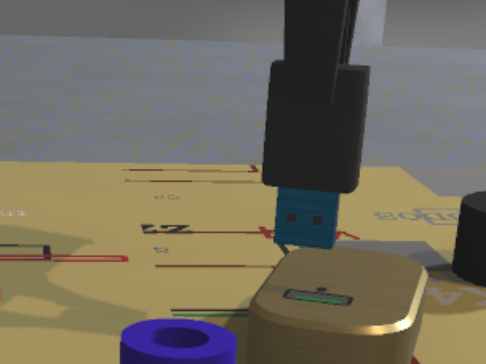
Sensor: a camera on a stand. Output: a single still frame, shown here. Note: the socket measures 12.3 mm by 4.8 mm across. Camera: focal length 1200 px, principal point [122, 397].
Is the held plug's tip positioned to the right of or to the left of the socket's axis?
left

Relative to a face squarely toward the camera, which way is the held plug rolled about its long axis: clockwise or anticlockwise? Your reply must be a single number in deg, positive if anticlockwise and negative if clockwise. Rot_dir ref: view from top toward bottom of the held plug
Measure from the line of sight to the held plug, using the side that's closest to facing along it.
-8.6
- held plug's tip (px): [304, 244]
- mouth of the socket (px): [317, 297]
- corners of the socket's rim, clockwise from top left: [290, 290], [349, 297], [346, 304], [286, 297]
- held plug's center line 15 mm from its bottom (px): [310, 170]
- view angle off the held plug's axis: 74.7°
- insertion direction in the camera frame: [-0.03, 0.92, 0.39]
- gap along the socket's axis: 10.5 mm
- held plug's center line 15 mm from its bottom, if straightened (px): [310, 170]
